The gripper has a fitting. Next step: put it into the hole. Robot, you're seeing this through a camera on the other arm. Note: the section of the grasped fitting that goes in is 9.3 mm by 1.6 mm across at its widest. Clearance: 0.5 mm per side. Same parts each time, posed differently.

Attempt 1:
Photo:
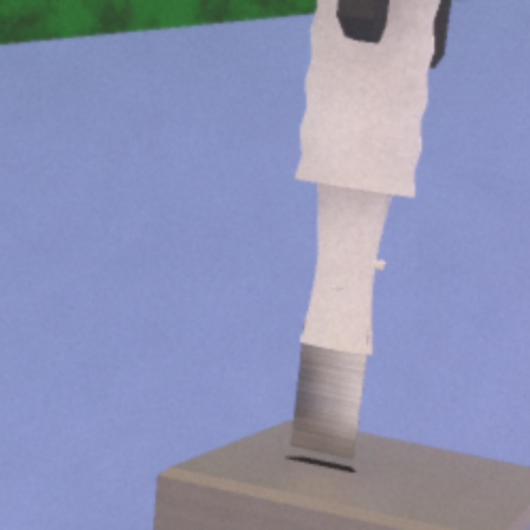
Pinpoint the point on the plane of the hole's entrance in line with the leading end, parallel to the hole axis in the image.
(322, 463)
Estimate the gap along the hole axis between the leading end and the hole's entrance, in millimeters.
2

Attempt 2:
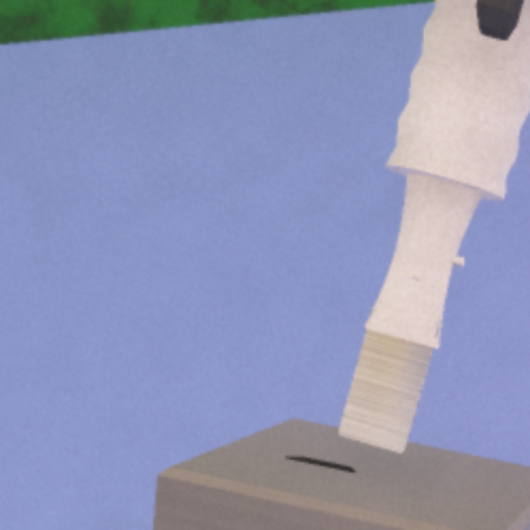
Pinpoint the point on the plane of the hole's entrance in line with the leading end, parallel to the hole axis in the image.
(367, 478)
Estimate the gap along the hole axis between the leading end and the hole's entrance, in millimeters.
5

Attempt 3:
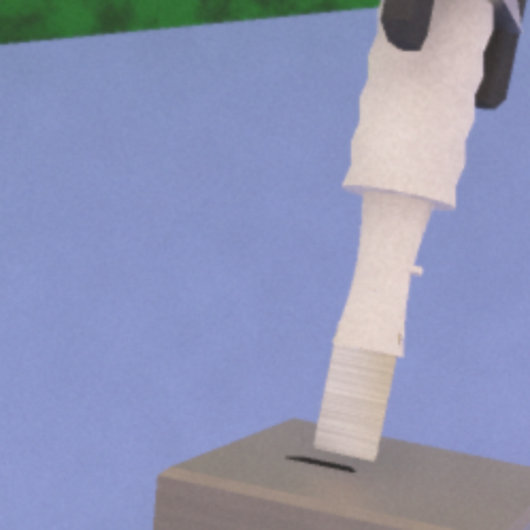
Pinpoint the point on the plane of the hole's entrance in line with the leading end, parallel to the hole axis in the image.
(344, 467)
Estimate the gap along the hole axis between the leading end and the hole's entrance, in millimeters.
2

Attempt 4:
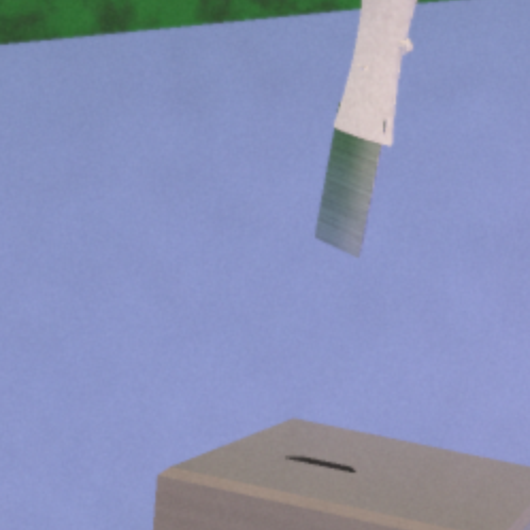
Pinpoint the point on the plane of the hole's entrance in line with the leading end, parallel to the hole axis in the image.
(315, 465)
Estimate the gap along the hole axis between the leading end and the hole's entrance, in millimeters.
29

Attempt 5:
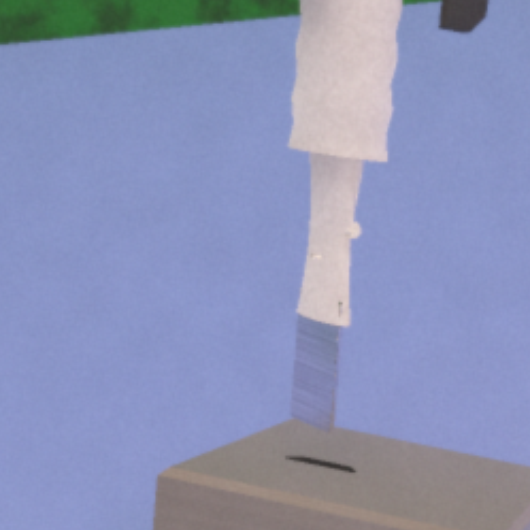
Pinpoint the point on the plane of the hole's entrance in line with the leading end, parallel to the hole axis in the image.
(309, 463)
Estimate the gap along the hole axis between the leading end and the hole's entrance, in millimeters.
6

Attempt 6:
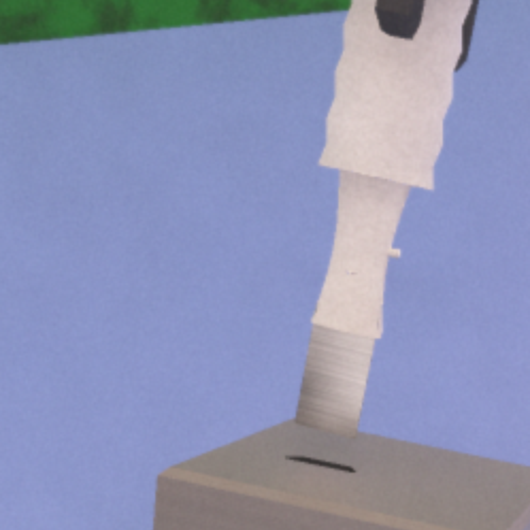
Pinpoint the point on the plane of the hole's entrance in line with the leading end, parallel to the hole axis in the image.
(323, 453)
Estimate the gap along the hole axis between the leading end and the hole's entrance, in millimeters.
3
